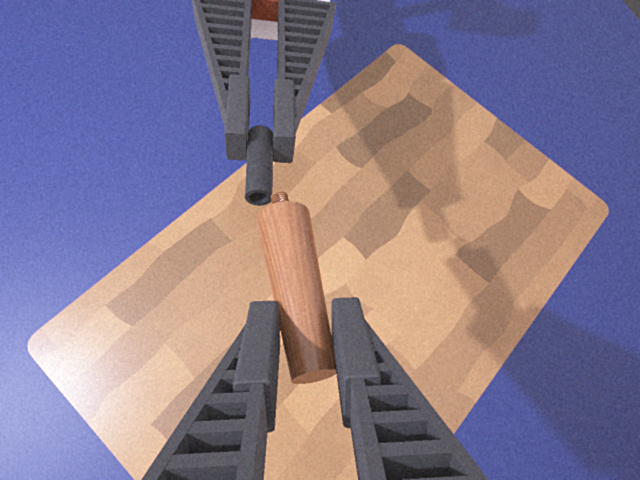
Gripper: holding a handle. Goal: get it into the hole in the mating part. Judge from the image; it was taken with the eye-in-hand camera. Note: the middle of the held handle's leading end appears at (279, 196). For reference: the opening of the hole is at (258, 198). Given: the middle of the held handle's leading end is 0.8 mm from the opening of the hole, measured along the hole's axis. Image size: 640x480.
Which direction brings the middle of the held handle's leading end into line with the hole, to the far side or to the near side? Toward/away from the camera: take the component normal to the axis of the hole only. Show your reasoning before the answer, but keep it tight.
Tip at (279, 196), hole at (258, 198)
Gap along the axis ≈ 0.8 mm
Pushed straight in, it lands at (279, 195)
Its miss has a component of 3.5 px to the near side
Scale that way ≈ 1.26 px/mm
Offset = 3.5 / 1.26 = 2.8 mm
Answer: Far side

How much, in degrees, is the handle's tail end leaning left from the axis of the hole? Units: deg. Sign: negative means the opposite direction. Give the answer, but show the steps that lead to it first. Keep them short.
Tip at (279, 196)
50 mm back along its center line: (298, 294)
If it were straight, that would be at (279, 299)
The difference has a component of 18.9 px right
At about 2.54 px/mm, that's 18.9 / 2.54 = 7.4 mm
Its tail end leans asin(7.4 / 50) = 9° that way, so its tip points left
Answer: -9

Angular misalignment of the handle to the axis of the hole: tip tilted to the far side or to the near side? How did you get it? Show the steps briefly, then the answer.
Tip at (279, 196)
50 mm back along its center line: (298, 294)
If it were straight, that would be at (279, 299)
The difference has a component of 3.5 px to the near side
At about 0.91 px/mm, that's 3.5 / 0.91 = 3.8 mm
Its tail end leans asin(3.8 / 50) = 4° that way, so its tip points to the far side
Answer: Far side

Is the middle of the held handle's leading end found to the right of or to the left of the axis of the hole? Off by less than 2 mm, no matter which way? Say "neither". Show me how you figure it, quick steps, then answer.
Tip at (279, 196), hole at (258, 198)
Gap along the axis ≈ 0.8 mm
Pushed straight in, it lands at (279, 195)
Its miss has a component of 20.6 px right
Scale that way ≈ 2.18 px/mm
Offset = 20.6 / 2.18 = 9.4 mm
Answer: Right

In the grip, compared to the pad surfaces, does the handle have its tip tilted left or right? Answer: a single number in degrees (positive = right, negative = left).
-9
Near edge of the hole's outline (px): (258, 192)
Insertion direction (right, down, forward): [-0.05, -0.87, 0.48]
